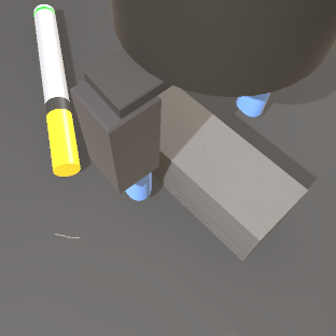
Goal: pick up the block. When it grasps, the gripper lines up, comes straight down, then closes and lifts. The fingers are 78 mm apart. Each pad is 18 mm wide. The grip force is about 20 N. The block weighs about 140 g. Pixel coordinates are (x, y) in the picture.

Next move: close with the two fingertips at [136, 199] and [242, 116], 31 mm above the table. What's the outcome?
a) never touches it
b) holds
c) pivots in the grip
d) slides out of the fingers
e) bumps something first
b
